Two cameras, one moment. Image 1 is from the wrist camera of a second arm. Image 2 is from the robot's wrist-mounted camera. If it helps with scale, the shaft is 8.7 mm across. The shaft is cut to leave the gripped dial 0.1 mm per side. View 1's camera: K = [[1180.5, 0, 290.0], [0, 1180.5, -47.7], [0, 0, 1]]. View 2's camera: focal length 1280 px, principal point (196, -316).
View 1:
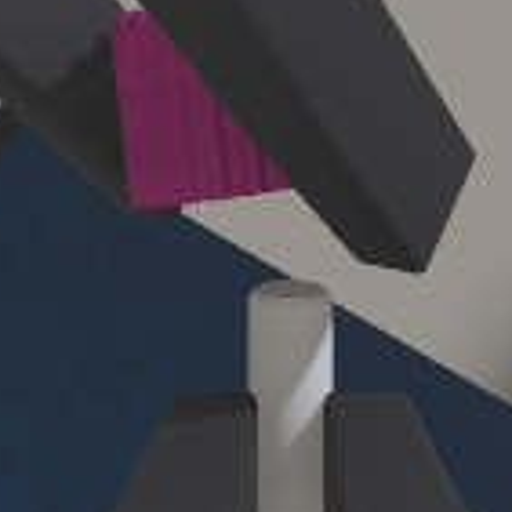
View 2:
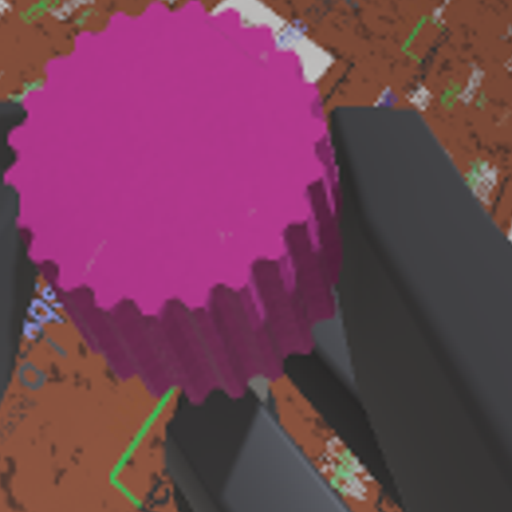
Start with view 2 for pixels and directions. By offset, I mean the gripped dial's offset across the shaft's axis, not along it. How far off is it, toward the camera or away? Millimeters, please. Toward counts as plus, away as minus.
+2 mm

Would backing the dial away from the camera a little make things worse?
No

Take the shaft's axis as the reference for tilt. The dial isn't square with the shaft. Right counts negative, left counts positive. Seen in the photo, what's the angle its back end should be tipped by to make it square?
-11°

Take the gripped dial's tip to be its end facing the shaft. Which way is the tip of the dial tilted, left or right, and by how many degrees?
Right, 11 degrees

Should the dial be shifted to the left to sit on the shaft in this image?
No

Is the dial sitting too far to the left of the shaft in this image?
Yes

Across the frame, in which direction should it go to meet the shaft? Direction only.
right
